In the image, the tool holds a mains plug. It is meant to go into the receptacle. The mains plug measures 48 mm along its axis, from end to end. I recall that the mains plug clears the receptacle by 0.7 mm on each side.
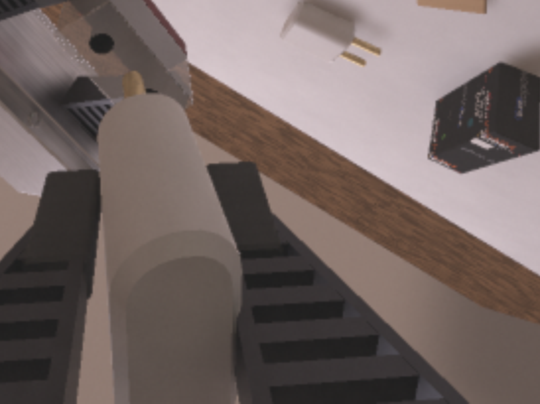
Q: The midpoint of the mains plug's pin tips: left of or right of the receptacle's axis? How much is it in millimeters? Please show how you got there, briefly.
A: Leading end at (133, 117), receptacle at (125, 71)
Gap along the axis ≈ 7.9 mm
Pushed straight in, it lands at (134, 92)
Its miss has a component of 9.5 px right
Scale that way ≈ 4.26 px/mm
Offset = 9.5 / 4.26 = 2.2 mm
Answer: Right, 2.2 mm
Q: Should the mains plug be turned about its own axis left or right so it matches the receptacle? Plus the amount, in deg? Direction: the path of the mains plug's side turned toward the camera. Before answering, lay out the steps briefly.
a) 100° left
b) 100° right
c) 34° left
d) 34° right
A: Across its leading end, its midline runs from (123, 118) to (142, 116)
Matched to the receptacle, that would run from (125, 123) to (140, 111)
So it's rolled about 34° right
Answer: c
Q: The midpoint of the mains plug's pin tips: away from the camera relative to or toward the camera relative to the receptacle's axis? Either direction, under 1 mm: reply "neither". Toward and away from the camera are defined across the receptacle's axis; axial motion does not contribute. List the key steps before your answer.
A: Leading end at (133, 117), receptacle at (125, 71)
Gap along the axis ≈ 7.9 mm
Pushed straight in, it lands at (134, 92)
Its miss has a component of 20.3 px away from the camera
Scale that way ≈ 3.43 px/mm
Offset = 20.3 / 3.43 = 5.9 mm
Answer: Away
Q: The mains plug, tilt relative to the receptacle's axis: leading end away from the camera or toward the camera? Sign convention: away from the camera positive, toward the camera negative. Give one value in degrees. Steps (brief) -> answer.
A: Leading end at (133, 117)
30 mm back along its center line: (155, 233)
If it were straight, that would be at (126, 257)
The difference has a component of 19.8 px toward the camera
At about 4.25 px/mm, that's 19.8 / 4.25 = 4.7 mm
Its tail end leans asin(4.7 / 30) = 9° that way, so its leading end points away from the camera
Answer: +9
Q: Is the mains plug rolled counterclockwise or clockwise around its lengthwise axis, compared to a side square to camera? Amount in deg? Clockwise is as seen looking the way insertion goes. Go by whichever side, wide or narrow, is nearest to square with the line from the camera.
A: Clockwise, 8°
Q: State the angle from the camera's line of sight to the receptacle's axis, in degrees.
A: 39°
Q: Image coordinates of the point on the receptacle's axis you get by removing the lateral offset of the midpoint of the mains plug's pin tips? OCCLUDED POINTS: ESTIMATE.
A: (124, 95)
